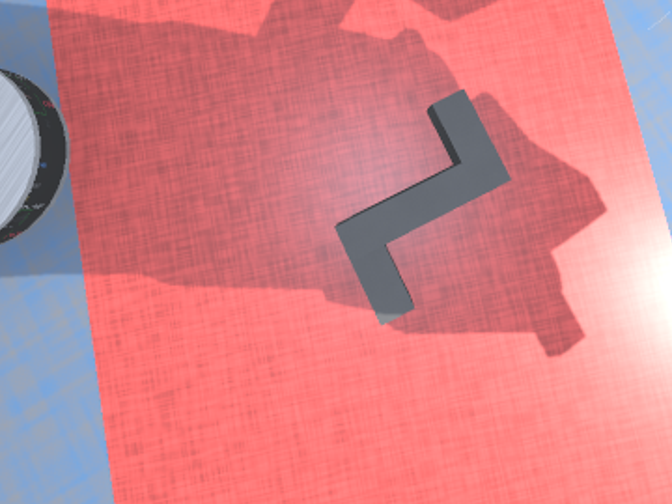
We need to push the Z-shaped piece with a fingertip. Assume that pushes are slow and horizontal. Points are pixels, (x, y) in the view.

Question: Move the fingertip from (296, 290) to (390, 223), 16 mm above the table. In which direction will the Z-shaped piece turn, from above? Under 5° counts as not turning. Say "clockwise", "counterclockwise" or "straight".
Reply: straight
